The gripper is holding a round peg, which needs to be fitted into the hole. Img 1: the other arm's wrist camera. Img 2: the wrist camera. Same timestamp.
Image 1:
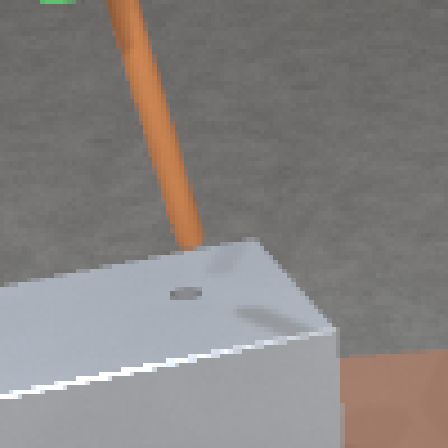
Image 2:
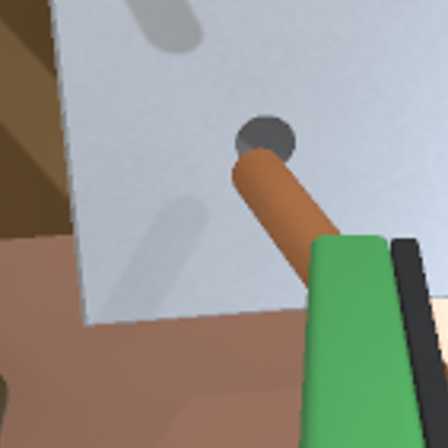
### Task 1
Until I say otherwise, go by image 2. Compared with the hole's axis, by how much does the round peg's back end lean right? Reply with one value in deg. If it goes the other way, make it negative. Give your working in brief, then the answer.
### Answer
Tip at x=257, y=172
10 mm back along its center line: x=289, y=215
If it were straight, that would be at x=265, y=230
The difference has a component of 25.8 px right
At about 12.65 px/mm, that's 25.8 / 12.65 = 2.0 mm
Its back end leans asin(2.0 / 10) = 12° that way, so its tip points left
=> 12
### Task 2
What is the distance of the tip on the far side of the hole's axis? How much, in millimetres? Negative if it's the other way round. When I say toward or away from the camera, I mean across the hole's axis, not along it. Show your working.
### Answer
Image 2: tip at x=257, y=172, hole at x=265, y=143
Image 1: tip at x=191, y=242, hole at x=185, y=294
Let g be the gap along the axis, d the offset away from image 2's camera, and s the offset to the right in image 2
s ≈ -1.1 mm
In image 2 it looks 2.3 mm out along the axis: 0.45 g + 0.9 d + 0.01 s = 2.3
In image 1 it looks 7.9 mm out along the axis: 0.92 g + 0.37 d - 0.13 s = 7.9
Solving: g = 9.3 mm, d = -2.1 mm
=> -2.1
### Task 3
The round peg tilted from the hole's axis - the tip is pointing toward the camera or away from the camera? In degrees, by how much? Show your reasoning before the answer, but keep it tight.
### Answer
Tip at x=257, y=172
10 mm back along its center line: x=289, y=215
If it were straight, that would be at x=265, y=230
The difference has a component of 9.3 px toward the camera
At about 11.1 px/mm, that's 9.3 / 11.1 = 0.8 mm
Its back end leans asin(0.8 / 10) = 5° that way, so its tip points away from the camera
=> 5° away
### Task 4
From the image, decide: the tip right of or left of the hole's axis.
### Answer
left
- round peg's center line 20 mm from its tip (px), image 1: x=158, y=128
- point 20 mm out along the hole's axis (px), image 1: x=173, y=173
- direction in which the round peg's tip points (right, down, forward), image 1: [0.22, 0.69, 0.69]
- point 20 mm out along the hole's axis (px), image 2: x=283, y=254
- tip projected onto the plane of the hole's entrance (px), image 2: x=249, y=125
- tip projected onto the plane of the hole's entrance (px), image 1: x=196, y=296
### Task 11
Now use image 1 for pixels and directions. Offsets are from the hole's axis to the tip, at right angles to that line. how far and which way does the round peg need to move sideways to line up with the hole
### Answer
1.7 mm left
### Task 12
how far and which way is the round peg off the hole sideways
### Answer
1.7 mm right
